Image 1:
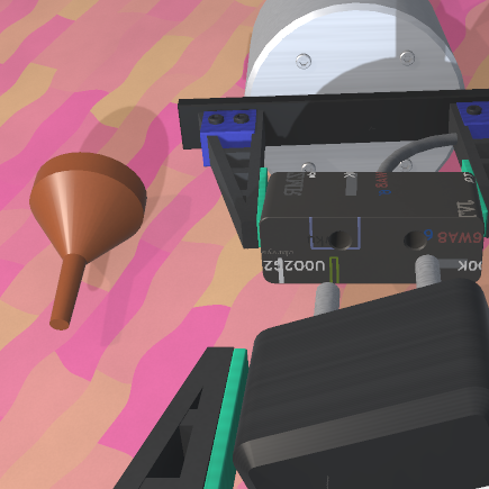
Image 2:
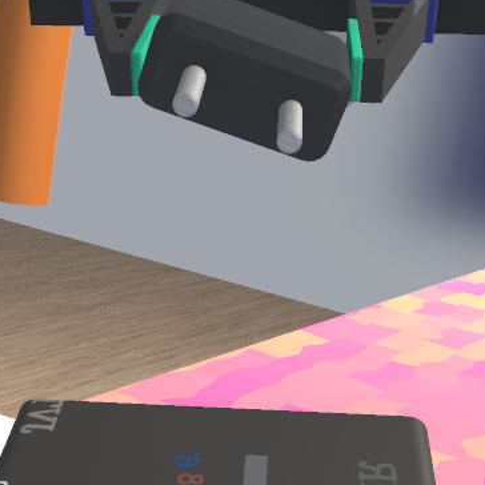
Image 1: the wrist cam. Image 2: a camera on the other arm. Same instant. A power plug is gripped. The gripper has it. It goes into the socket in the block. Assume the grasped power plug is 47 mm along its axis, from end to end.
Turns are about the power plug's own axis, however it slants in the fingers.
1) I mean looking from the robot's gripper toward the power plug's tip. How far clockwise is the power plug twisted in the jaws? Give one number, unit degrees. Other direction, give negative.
-18

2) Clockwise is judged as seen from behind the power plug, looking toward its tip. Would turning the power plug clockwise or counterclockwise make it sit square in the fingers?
clockwise

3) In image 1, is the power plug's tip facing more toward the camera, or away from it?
away
